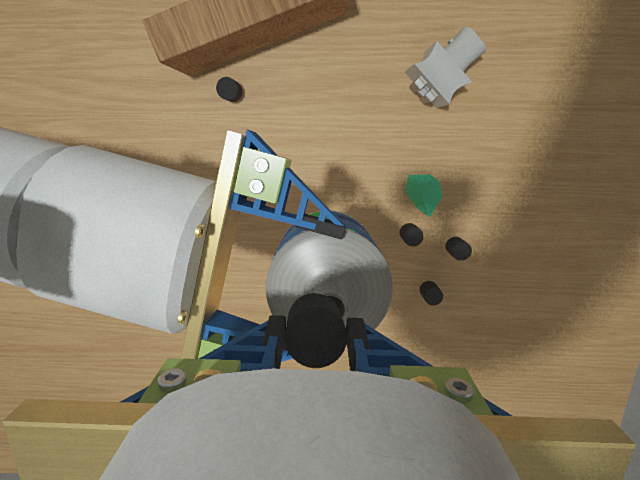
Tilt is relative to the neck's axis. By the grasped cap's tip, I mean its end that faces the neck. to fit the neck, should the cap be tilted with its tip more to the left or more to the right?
right
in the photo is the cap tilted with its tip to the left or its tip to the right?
left
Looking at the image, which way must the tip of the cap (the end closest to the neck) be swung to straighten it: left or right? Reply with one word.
right
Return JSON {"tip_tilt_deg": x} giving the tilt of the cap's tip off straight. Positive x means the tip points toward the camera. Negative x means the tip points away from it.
{"tip_tilt_deg": -9}
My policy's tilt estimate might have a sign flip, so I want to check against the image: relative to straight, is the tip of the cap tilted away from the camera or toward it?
The tip is tilted away from the camera.
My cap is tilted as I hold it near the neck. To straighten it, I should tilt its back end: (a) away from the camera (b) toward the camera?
a
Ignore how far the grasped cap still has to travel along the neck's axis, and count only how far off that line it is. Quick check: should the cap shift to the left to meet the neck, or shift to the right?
It should shift to the right.
